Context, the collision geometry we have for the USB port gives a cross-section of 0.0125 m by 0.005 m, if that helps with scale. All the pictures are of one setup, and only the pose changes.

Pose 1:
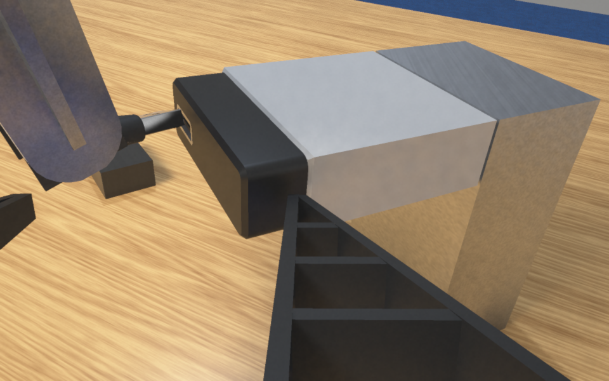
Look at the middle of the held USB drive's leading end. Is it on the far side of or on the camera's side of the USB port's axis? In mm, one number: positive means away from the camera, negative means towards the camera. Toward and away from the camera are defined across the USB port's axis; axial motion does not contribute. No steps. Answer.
-1.0
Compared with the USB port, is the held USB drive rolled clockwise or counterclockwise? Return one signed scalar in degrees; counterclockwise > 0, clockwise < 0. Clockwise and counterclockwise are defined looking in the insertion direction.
23
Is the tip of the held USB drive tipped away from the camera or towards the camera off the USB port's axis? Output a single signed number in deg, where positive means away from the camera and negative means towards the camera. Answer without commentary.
15
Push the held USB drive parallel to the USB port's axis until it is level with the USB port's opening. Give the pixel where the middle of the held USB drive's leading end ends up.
(183, 116)
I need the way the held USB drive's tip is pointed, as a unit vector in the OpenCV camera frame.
[0.73, -0.31, 0.61]

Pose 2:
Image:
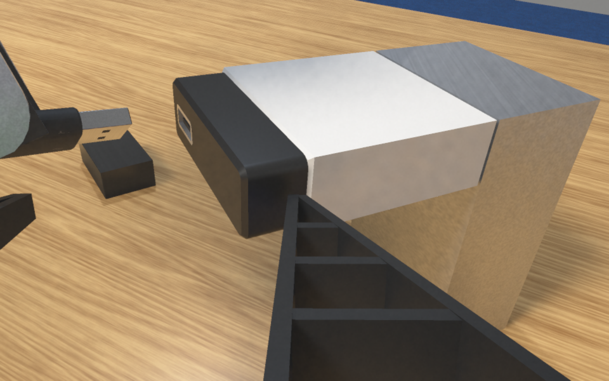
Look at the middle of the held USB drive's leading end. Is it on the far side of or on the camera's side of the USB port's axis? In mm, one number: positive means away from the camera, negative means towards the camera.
-4.8
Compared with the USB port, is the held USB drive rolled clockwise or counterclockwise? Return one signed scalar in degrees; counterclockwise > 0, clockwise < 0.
42
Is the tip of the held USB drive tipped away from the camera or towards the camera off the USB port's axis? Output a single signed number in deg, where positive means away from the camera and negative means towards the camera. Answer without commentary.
12
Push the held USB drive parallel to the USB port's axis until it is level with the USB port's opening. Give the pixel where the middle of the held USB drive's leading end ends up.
(186, 114)
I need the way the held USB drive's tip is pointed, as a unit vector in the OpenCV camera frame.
[0.79, -0.19, 0.59]

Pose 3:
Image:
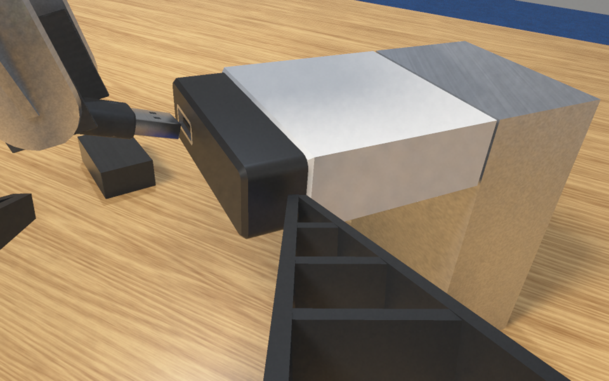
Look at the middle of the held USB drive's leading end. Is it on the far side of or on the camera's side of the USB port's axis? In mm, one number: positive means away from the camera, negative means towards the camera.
0.1
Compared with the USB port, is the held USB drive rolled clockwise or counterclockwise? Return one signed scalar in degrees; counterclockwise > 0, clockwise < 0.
9
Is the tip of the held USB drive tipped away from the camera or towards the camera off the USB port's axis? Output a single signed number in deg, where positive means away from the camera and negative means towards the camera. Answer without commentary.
5
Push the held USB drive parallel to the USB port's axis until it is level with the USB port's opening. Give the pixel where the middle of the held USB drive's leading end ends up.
(184, 124)
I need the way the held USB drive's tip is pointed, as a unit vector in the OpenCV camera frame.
[0.85, 0.05, 0.52]

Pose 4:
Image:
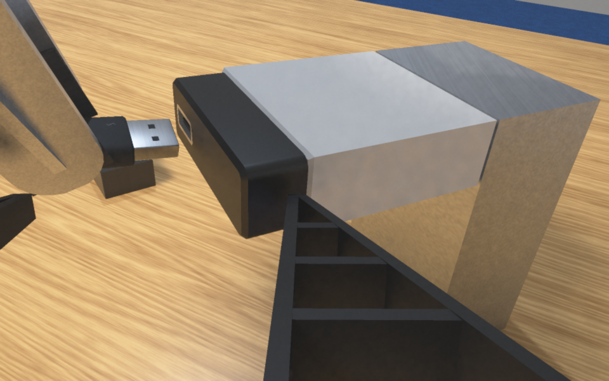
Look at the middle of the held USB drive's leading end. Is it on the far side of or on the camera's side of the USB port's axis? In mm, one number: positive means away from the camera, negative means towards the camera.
1.8
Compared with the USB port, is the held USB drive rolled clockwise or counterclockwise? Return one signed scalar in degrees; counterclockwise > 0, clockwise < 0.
-13
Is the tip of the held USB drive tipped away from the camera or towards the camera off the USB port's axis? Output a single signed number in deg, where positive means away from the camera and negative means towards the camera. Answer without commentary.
1
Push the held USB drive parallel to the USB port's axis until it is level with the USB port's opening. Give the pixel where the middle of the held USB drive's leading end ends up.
(185, 135)
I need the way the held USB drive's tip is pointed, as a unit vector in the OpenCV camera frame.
[0.89, -0.11, 0.44]

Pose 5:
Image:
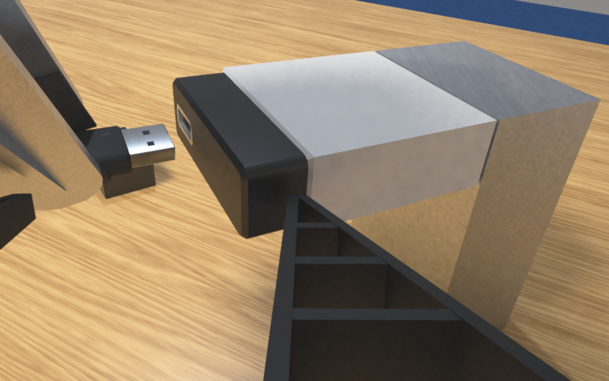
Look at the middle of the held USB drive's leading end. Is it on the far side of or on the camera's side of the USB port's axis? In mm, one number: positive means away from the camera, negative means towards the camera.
2.1
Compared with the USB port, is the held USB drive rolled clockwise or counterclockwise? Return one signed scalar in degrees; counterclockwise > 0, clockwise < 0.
-9
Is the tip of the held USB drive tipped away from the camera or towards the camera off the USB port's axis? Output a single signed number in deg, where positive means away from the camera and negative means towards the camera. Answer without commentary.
0
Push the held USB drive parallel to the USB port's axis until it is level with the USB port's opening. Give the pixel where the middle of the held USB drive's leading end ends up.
(185, 138)
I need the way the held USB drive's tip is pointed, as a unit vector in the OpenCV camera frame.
[0.89, -0.21, 0.41]
